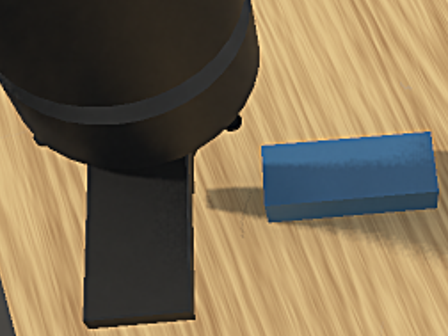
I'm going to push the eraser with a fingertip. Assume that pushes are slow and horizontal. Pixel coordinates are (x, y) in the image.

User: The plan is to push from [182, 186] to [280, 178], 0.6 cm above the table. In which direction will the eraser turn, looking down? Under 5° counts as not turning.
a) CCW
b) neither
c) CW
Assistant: b
